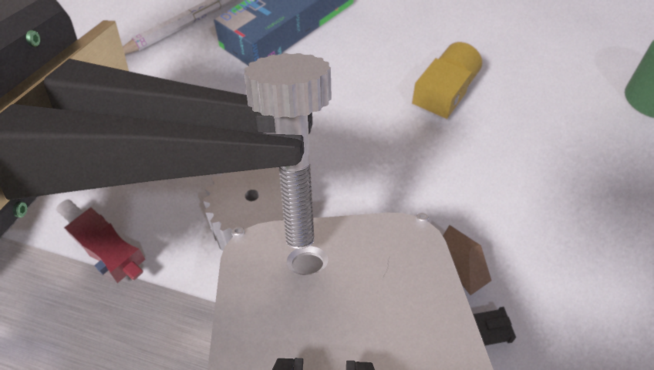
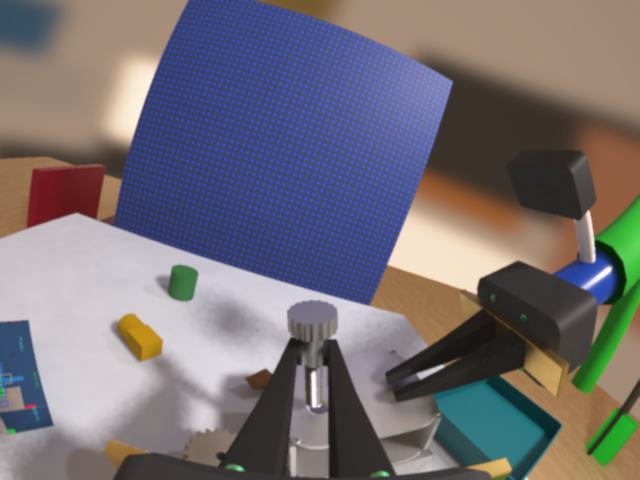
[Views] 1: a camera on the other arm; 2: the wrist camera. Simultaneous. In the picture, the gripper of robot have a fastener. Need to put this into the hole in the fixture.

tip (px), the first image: (300, 240)
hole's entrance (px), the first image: (307, 260)
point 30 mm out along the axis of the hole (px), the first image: (301, 189)
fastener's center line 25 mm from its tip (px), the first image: (295, 178)
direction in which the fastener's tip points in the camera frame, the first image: [0.03, 0.84, 0.55]
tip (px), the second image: (314, 402)
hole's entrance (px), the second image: (318, 406)
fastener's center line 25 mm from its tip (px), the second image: (313, 370)
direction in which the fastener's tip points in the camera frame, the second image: [0.01, 0.96, 0.28]
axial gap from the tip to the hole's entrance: 6.4 mm
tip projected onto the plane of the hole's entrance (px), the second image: (313, 409)
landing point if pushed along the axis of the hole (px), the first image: (301, 254)
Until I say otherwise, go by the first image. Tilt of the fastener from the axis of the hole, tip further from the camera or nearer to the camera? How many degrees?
3° nearer
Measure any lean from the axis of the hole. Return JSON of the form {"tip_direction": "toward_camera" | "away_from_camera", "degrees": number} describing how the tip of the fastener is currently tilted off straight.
{"tip_direction": "toward_camera", "degrees": 3}
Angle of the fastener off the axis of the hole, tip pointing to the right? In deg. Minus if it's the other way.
-1
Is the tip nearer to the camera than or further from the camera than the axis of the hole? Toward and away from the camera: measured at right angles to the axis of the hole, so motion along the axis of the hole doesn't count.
further
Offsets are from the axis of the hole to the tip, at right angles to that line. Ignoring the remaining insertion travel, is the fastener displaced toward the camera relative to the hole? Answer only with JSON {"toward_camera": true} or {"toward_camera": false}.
{"toward_camera": false}
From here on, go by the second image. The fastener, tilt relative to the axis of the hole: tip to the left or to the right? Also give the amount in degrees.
3° right
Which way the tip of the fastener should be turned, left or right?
It should be turned to the left.
